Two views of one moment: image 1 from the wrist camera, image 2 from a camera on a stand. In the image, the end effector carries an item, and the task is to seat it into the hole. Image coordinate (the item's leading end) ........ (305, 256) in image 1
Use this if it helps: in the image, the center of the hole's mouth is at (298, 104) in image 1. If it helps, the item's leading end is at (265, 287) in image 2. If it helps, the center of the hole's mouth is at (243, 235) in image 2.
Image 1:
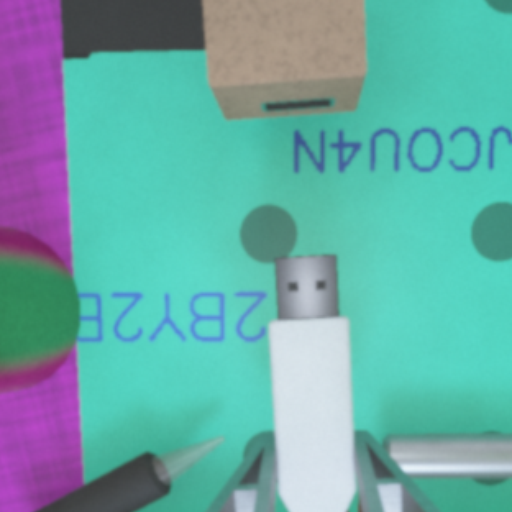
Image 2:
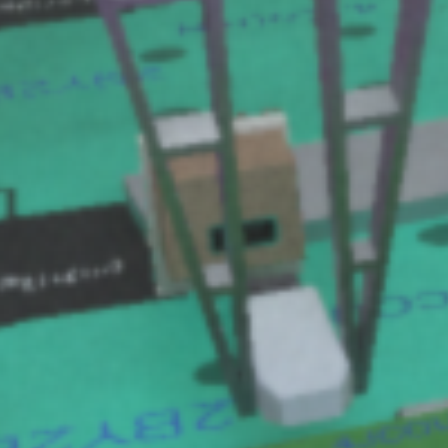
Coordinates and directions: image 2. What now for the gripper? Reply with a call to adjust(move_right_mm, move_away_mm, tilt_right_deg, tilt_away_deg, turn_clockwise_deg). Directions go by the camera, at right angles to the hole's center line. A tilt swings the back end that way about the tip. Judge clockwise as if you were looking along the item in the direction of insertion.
adjust(0.0, 0.1, 0, 0, 0)
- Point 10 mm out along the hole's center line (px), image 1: (300, 160)
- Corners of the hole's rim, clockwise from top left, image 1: (264, 103), (331, 98), (330, 106), (266, 110)
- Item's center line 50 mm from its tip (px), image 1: (317, 504)
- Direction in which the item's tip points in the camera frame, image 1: [-0.06, -0.99, -0.15]
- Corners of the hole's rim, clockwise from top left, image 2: (211, 229), (274, 218), (276, 240), (213, 251)
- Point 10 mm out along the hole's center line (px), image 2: (251, 253)
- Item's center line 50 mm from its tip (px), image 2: (310, 400)
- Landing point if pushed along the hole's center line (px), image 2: (243, 234)
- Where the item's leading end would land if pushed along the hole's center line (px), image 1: (298, 104)
